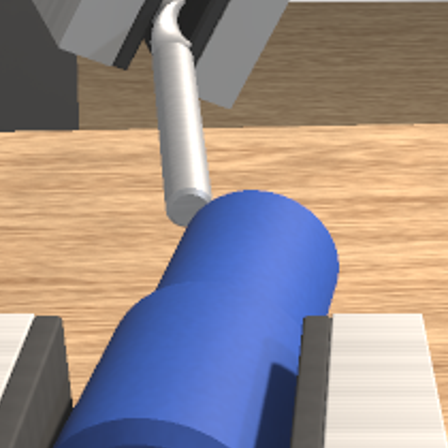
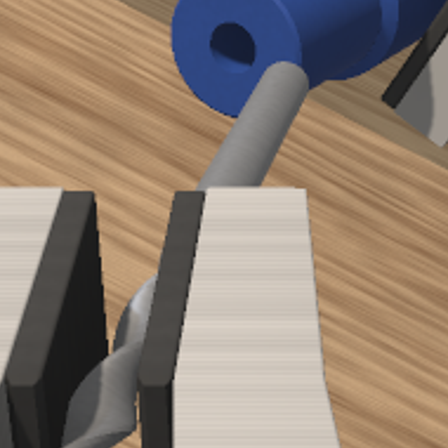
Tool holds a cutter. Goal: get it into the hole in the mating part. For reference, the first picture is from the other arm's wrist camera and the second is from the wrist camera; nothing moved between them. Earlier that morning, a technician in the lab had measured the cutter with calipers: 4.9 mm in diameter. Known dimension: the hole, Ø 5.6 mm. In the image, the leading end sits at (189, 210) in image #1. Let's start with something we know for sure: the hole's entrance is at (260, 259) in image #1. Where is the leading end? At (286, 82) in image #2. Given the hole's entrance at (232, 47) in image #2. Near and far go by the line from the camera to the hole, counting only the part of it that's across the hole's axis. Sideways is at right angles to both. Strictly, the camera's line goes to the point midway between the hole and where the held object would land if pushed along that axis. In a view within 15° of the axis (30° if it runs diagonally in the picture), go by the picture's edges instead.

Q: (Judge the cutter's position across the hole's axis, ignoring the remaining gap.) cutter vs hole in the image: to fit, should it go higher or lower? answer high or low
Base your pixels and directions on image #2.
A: high
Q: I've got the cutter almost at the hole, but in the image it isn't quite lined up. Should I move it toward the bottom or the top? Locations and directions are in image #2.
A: top
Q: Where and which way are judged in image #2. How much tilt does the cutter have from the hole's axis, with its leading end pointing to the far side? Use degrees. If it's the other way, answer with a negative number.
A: 13
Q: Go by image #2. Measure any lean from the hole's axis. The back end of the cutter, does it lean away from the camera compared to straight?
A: No
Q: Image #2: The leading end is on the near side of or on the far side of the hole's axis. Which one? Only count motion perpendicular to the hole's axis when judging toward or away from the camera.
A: near side
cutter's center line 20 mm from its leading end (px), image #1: (178, 112)
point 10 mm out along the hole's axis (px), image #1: (278, 213)
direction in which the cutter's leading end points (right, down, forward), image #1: [0.17, 0.55, -0.81]
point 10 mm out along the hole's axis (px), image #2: (181, 73)
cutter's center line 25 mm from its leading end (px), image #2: (229, 186)
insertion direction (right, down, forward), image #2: [0.43, -0.27, 0.86]
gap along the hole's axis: 4 mm
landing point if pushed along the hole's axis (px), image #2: (303, 72)
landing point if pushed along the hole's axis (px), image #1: (181, 226)
